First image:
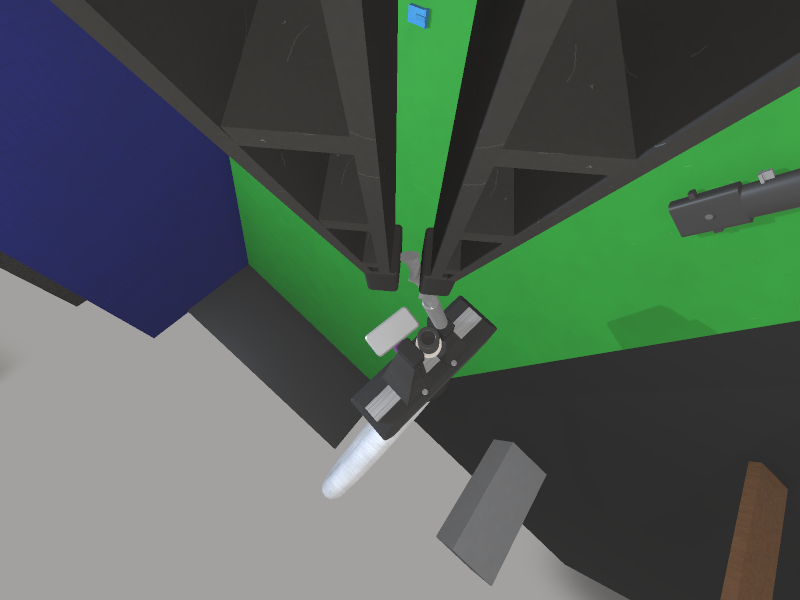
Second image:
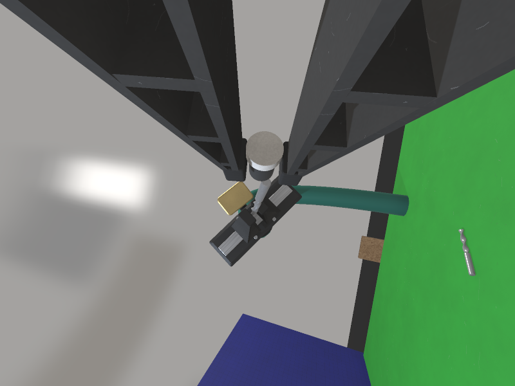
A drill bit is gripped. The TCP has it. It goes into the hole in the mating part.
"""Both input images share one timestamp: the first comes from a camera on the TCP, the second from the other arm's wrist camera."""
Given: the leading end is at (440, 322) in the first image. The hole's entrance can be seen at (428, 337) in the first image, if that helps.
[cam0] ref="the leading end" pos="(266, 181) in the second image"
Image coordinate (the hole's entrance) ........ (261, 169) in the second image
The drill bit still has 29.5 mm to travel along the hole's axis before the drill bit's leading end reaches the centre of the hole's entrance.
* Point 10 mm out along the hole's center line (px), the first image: (428, 333)
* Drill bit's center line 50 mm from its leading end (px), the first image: (421, 283)
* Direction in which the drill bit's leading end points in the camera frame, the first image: [0.24, 0.32, 0.92]
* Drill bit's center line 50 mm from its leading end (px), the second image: (255, 206)
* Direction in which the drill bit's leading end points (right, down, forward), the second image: [0.14, -0.37, -0.92]
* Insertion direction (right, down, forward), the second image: [0.04, -0.26, -0.96]
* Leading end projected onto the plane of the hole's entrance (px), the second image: (271, 164)
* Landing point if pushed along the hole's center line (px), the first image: (439, 335)
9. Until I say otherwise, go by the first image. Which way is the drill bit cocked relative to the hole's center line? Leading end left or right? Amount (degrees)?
Right, 9°
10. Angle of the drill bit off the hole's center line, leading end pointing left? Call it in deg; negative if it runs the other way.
-9
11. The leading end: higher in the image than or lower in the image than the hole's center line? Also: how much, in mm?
Higher, 0.7 mm
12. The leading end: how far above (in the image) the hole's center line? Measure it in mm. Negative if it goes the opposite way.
0.7
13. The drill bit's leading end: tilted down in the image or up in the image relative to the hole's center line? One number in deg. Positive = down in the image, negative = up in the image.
2
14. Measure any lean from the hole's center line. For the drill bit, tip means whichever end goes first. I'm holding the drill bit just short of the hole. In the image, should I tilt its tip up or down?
Up
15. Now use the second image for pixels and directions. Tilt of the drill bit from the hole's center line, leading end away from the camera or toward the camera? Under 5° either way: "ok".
Away
